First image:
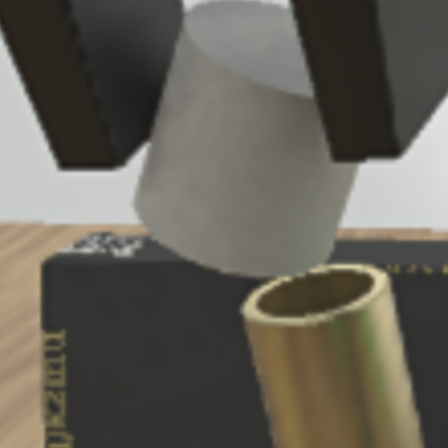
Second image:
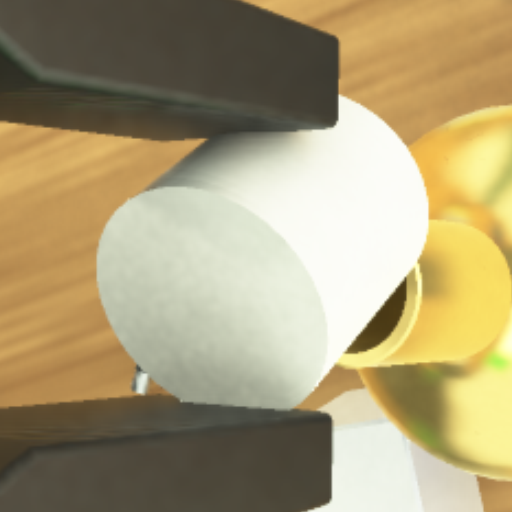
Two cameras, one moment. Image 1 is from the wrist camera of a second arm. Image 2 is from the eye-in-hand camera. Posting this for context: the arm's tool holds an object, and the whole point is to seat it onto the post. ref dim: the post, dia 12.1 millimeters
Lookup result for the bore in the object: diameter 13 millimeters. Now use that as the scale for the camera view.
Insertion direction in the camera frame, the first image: [0.14, 0.92, 0.36]
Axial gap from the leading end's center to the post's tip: 6 mm
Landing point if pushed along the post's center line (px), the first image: (248, 290)
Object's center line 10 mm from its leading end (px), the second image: (257, 259)
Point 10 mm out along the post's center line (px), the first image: (290, 179)
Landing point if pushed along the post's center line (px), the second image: (362, 201)
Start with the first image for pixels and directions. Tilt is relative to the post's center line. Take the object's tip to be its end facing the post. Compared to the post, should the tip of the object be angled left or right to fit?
Right.
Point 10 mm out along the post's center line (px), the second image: (277, 287)
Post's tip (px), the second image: (349, 288)
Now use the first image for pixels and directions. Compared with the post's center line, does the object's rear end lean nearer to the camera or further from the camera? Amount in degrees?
13 degrees nearer
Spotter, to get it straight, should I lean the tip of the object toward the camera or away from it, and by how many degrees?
Toward the camera, 13°
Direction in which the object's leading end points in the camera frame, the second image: [0.45, -0.47, 0.76]
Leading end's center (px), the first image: (232, 225)
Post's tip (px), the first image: (315, 292)
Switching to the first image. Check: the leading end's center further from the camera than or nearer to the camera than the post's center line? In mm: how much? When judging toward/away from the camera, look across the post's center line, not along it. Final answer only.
4 mm further
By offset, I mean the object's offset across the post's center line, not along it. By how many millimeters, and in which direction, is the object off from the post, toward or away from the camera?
4 mm away from the camera
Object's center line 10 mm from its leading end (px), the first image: (265, 120)
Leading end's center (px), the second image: (322, 195)
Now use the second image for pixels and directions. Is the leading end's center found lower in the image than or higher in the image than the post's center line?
Higher
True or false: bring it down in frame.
True
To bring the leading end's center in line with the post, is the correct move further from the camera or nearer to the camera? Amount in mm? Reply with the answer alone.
1 mm further
